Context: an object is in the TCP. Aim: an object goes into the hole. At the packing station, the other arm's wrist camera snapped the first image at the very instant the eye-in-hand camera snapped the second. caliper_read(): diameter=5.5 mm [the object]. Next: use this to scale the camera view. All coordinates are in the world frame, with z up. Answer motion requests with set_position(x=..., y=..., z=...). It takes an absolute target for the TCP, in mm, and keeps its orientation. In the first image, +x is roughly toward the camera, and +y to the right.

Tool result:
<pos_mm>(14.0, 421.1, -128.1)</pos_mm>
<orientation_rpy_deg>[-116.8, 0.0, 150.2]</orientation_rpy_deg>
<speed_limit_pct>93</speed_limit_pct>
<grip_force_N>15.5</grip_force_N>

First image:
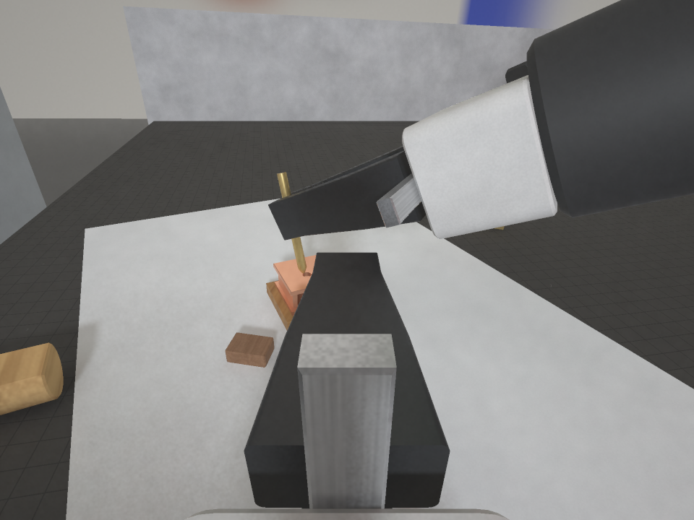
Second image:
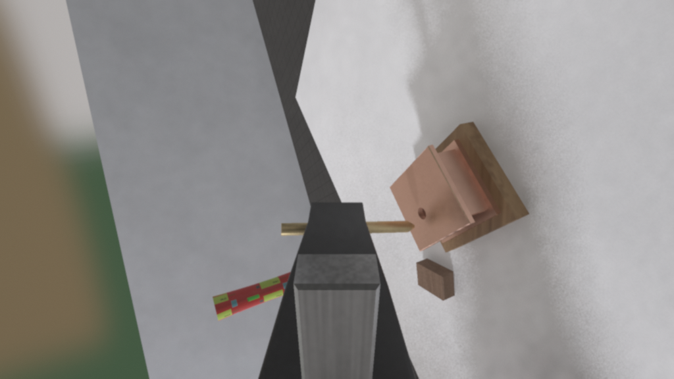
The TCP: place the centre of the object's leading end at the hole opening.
set_position(x=8.9, y=423.0, z=-132.8)
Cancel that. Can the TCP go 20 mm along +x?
set_position(x=34.0, y=421.1, z=-128.1)
